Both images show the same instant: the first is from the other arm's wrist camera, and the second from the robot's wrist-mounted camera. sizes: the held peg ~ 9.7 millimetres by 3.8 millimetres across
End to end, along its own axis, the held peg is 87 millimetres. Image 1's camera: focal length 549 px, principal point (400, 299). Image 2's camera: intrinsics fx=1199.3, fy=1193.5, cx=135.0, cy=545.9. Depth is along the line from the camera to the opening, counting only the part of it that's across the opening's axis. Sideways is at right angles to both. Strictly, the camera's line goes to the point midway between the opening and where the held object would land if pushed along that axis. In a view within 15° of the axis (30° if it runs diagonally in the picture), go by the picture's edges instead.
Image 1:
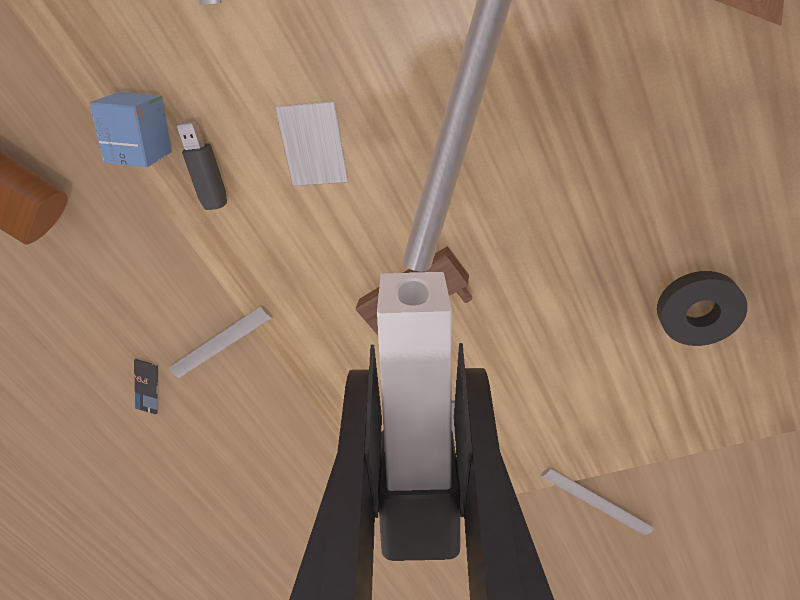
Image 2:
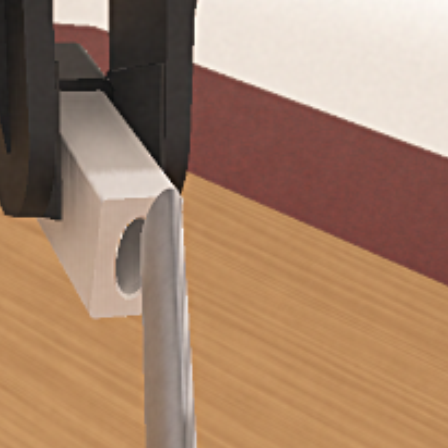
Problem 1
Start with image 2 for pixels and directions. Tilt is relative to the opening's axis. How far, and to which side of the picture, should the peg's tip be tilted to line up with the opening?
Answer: 17° to the left
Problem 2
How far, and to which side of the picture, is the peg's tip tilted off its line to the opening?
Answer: 17° to the right
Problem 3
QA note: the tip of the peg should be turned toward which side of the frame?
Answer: Left
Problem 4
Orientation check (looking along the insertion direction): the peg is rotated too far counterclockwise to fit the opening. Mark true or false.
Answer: False
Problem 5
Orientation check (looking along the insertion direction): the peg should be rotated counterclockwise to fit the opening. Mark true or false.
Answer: True
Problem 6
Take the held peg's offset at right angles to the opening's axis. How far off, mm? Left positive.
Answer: -4.7 mm
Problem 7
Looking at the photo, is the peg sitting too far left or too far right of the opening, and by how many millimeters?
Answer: Too far right, 4.7 mm
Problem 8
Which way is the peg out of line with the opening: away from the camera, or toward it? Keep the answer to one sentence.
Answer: It is out of line toward the camera.
